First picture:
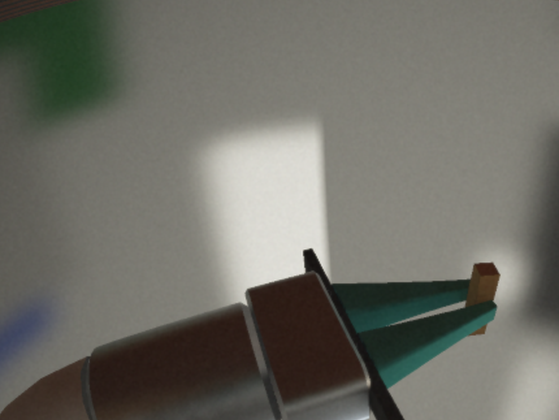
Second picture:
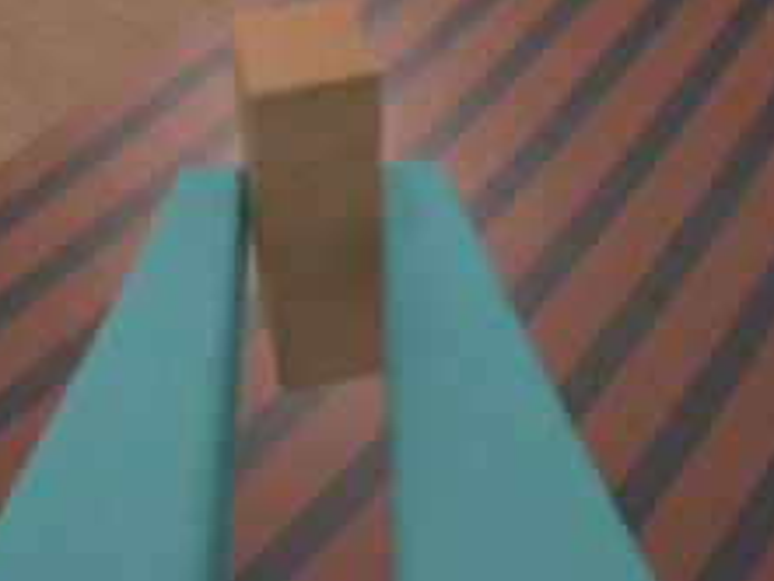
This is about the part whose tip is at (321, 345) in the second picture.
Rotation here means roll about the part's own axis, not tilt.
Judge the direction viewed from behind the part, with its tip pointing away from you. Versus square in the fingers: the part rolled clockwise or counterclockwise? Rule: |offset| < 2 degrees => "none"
Counterclockwise

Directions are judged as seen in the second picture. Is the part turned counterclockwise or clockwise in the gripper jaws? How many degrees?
Counterclockwise, 13 degrees

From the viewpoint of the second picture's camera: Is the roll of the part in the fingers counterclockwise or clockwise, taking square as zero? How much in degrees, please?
Counterclockwise, 13 degrees

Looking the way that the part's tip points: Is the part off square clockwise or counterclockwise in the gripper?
Counterclockwise
